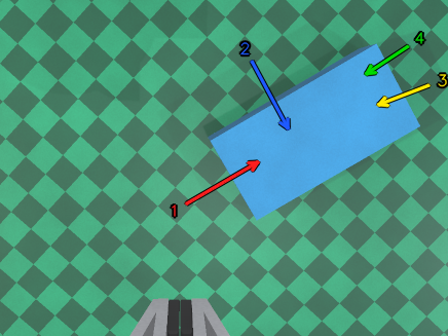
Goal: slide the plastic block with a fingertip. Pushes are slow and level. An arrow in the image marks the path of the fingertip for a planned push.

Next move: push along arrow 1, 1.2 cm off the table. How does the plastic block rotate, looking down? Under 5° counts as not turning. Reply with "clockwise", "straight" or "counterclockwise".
straight
